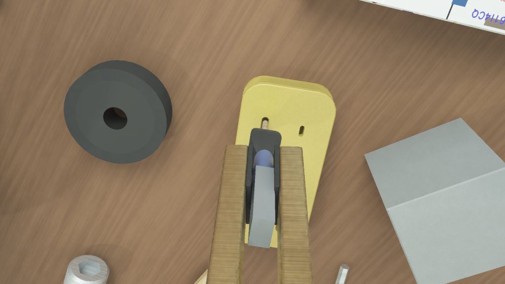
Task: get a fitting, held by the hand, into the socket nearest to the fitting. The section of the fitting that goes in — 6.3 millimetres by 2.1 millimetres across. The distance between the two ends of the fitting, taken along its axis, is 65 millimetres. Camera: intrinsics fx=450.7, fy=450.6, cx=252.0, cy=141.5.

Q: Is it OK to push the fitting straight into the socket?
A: Yes. It's lined up and straight, so slide it straight in.

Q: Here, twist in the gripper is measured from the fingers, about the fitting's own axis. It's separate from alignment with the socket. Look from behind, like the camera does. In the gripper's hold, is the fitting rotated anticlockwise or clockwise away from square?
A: It's rotated clockwise by 8 degrees.

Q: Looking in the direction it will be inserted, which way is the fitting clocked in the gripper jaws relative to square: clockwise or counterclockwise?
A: Clockwise
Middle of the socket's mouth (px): [264, 125]
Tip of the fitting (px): [264, 127]
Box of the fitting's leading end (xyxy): [260, 120, 268, 134]
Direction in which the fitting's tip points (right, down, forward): [0.04, -0.43, 0.90]
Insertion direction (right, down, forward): [0.04, -0.44, 0.90]
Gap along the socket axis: 2.0 mm
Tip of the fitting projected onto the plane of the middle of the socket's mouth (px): [264, 125]
